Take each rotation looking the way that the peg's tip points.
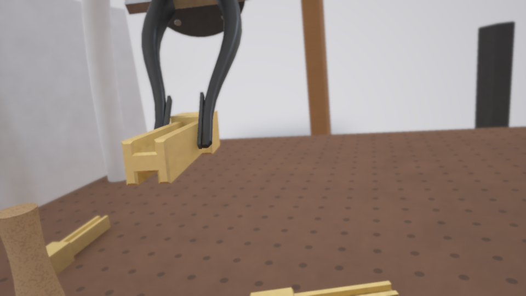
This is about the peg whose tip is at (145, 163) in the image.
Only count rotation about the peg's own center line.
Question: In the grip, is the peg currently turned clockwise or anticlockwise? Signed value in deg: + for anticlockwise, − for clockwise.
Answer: 2.6
